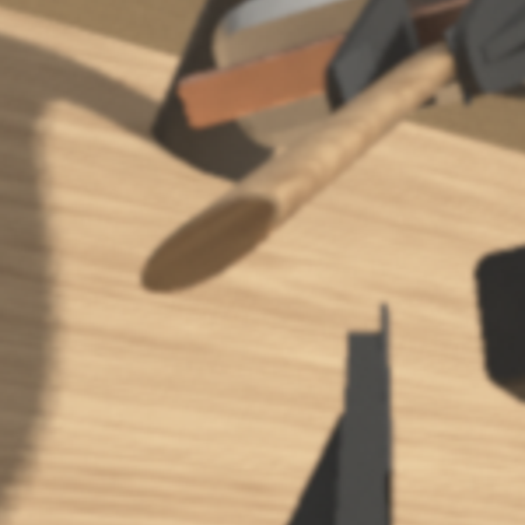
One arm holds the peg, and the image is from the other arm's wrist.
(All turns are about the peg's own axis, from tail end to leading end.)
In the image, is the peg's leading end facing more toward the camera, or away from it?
toward
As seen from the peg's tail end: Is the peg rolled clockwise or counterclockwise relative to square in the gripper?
clockwise
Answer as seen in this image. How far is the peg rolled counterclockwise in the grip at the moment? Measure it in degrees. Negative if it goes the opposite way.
16.5
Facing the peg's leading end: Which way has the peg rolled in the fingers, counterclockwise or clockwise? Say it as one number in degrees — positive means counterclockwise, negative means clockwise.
16.5
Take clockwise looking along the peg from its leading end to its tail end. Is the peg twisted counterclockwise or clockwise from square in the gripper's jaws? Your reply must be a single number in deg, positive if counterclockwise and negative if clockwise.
16.5
